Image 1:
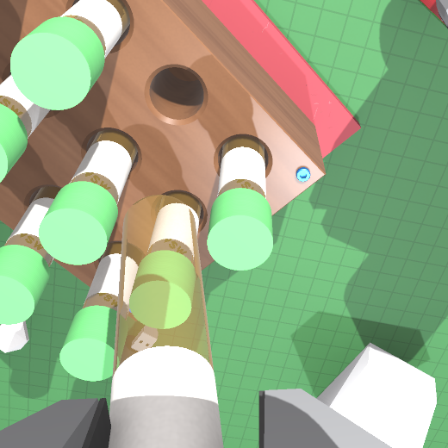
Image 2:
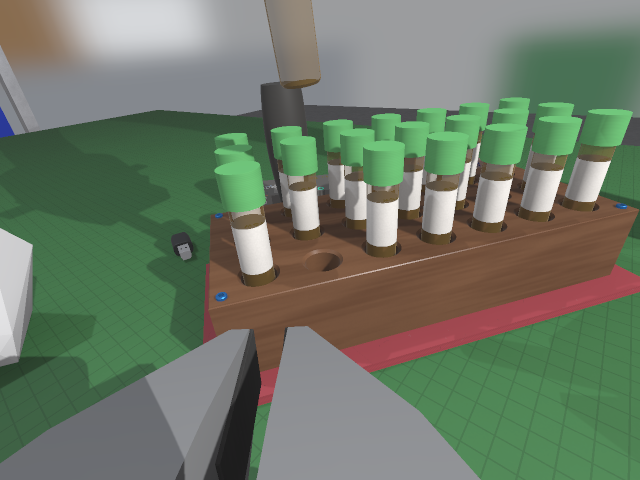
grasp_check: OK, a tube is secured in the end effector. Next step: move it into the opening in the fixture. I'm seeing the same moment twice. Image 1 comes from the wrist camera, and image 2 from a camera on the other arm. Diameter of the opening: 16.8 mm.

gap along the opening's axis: 76.2 mm
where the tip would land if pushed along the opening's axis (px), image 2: (317, 265)
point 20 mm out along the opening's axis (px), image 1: (168, 119)
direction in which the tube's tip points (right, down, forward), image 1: [-0.17, -0.53, 0.83]
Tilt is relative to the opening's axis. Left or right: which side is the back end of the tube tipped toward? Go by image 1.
Right
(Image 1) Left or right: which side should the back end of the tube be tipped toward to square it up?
Left
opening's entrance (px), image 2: (322, 259)
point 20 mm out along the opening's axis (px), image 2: (319, 222)
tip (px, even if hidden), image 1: (159, 223)
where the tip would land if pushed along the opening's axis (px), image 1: (192, 95)
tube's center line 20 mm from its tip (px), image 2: (290, 14)
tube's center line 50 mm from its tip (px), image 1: (164, 417)
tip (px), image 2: (301, 83)
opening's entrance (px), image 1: (176, 95)
